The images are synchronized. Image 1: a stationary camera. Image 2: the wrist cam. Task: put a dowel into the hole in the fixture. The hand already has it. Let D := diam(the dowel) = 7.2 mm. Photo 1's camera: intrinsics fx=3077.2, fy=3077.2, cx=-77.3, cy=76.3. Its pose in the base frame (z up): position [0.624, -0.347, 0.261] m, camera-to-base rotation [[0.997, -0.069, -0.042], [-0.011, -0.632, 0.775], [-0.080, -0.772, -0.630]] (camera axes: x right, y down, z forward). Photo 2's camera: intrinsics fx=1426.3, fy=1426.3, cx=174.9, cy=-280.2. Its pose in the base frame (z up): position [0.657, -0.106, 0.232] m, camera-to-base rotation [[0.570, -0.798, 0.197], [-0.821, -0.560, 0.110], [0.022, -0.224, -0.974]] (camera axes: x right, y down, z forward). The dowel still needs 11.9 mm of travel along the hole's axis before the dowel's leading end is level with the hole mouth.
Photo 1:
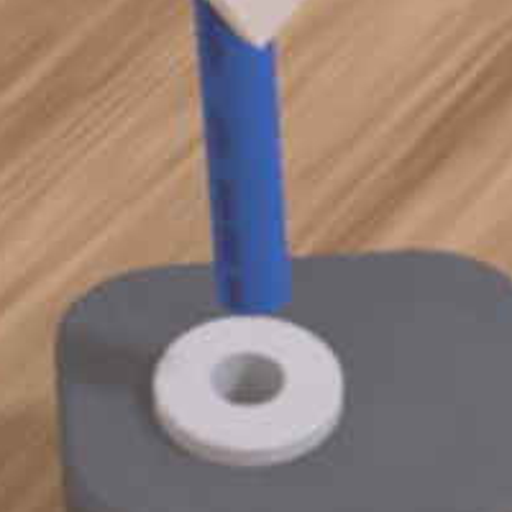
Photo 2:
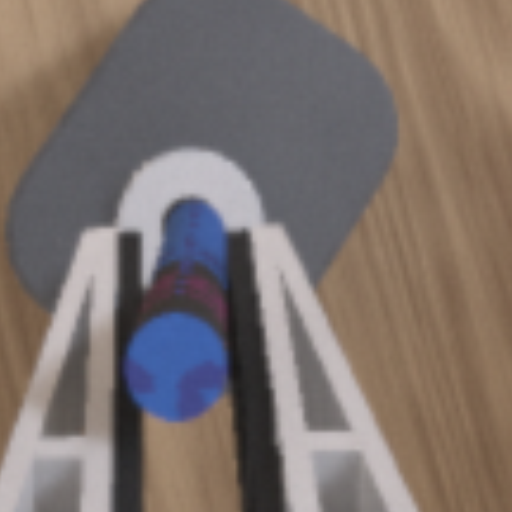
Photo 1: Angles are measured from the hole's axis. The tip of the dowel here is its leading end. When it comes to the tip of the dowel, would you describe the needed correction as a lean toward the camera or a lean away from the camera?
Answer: Away

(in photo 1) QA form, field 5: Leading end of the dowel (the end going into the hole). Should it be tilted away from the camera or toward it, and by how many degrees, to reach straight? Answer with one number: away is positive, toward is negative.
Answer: 2°

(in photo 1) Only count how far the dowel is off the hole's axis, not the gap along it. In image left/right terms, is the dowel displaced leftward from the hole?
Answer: No

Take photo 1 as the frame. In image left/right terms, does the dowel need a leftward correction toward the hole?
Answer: Yes

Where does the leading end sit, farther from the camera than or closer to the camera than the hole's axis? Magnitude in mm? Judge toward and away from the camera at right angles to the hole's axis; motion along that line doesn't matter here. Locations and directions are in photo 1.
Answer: 0 mm
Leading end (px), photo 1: x=253, y=292
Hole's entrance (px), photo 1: x=247, y=379
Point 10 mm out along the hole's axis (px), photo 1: x=246, y=307
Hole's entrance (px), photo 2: x=190, y=226
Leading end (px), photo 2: x=195, y=232
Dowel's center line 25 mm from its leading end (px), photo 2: x=191, y=264
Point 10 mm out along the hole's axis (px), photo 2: x=193, y=236
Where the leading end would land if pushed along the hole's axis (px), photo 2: x=192, y=221
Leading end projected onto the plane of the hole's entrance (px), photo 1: x=254, y=377

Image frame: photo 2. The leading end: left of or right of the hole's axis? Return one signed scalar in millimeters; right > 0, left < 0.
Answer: 0
